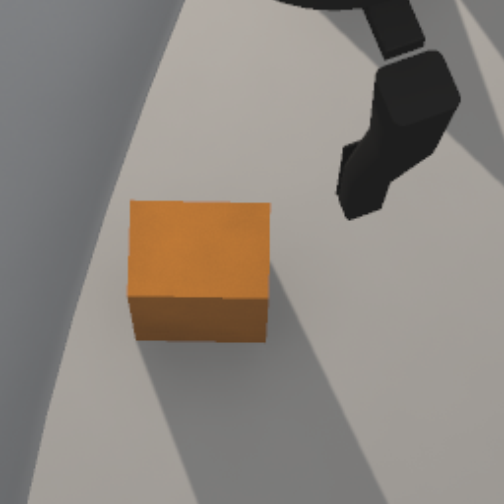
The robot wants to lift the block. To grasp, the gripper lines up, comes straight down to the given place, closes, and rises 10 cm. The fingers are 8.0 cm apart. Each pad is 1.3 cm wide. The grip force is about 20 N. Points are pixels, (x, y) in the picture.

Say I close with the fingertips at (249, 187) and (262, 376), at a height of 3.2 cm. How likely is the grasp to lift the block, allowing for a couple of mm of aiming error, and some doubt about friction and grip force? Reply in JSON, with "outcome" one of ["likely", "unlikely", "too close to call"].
{"outcome": "likely"}
